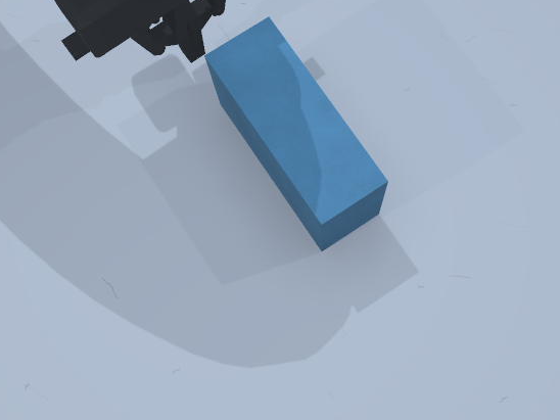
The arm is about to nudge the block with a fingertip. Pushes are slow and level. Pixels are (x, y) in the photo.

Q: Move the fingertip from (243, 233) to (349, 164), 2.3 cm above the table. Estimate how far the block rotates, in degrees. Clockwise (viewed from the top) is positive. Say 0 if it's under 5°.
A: -53

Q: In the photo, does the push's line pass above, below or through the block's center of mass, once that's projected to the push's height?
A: Below it

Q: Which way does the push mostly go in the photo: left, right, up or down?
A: right
